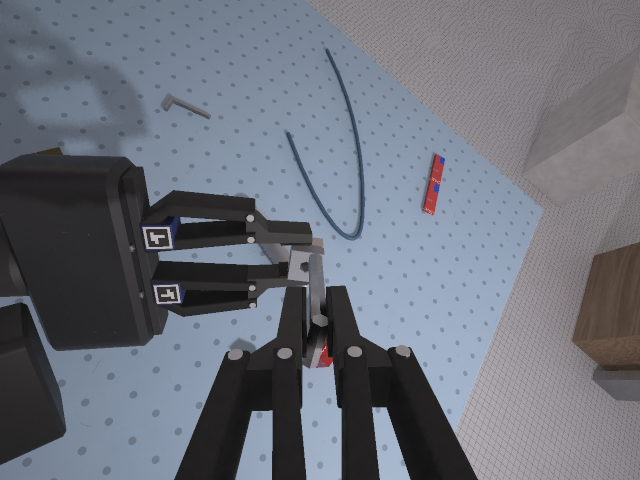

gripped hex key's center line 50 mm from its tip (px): [318, 322]
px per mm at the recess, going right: 1.5
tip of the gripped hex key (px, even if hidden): [315, 258]
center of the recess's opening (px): [305, 267]
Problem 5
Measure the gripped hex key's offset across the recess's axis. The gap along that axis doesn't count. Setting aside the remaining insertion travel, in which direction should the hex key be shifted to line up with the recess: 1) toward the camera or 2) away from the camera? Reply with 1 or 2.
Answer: 2
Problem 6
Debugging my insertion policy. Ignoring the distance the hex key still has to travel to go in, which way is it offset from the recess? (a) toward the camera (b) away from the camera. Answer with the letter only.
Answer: a
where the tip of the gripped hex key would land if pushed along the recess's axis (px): [313, 224]
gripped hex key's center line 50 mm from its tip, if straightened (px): [318, 322]
